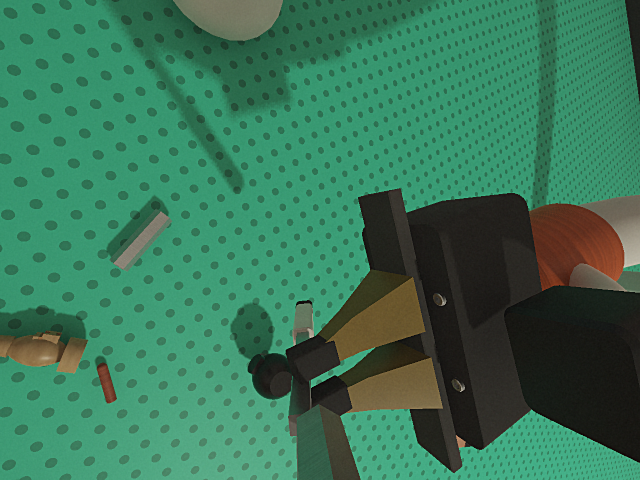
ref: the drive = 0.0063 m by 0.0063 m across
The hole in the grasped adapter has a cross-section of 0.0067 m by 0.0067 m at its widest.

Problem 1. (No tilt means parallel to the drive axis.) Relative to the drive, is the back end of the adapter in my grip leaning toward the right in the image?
Yes
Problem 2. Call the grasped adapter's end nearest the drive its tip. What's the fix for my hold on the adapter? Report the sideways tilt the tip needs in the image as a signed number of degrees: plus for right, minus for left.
3°
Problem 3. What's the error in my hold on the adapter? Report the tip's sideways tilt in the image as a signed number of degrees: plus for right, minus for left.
-3°
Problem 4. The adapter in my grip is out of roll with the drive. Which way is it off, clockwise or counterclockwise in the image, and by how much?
Counterclockwise, by 24°.
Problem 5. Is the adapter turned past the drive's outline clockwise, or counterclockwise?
counterclockwise
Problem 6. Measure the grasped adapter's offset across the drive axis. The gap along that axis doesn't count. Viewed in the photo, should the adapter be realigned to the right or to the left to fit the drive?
Left
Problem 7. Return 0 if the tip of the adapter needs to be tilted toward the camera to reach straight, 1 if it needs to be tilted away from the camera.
0
